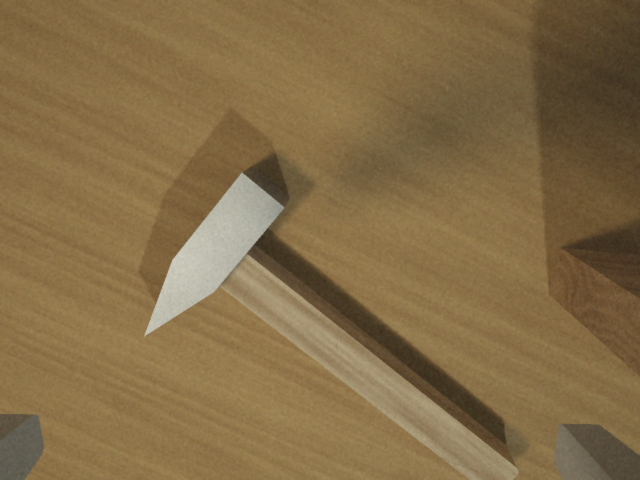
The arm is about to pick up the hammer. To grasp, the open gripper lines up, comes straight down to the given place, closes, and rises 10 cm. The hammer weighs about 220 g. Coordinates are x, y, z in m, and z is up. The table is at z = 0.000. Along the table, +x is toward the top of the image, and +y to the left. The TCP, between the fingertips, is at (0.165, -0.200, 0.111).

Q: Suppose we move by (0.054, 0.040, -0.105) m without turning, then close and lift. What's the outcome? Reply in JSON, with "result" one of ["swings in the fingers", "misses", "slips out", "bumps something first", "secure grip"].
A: {"result": "misses"}
